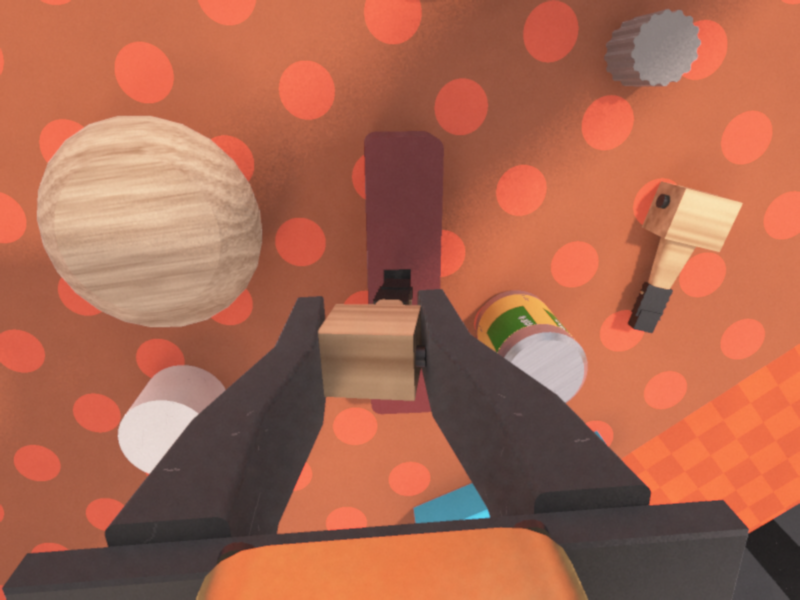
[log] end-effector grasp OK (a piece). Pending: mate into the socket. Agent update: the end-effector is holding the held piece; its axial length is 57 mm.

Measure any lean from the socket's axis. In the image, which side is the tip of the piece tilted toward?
Right
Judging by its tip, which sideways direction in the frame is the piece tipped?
Right
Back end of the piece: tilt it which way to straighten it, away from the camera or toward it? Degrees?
Away from the camera, 3°
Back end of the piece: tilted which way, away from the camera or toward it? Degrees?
Toward the camera, 3°
